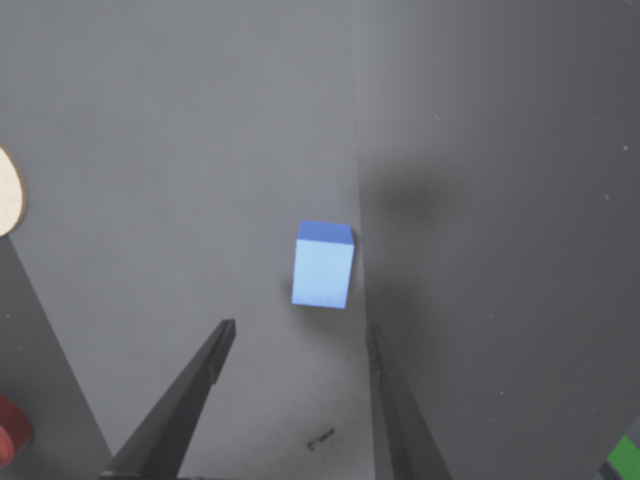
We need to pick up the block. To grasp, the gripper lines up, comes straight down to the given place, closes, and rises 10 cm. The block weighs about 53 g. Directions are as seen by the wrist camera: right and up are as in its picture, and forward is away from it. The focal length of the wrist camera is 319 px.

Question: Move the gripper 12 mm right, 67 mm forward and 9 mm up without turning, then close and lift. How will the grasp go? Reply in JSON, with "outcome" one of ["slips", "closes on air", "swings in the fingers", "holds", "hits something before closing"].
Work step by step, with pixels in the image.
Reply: Open fingertips: (277, 287) and (368, 289)
Their height above the table: 22 mm
Way in: clear.
The fingers overlap it by 17 mm from their tips.
Width at the pads: 33 mm
Once gripped, the pads press on it head-on.
Weight: about 53 g
Center of mass: (322, 262), 20 mm horizontally from the middle of where it's gripped
The pads can hold that.
Answer: {"outcome": "holds"}

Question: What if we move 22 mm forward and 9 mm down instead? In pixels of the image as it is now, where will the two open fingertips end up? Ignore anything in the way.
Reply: (246, 331) and (359, 334)

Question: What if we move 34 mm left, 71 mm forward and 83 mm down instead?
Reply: (214, 417) and (303, 419)
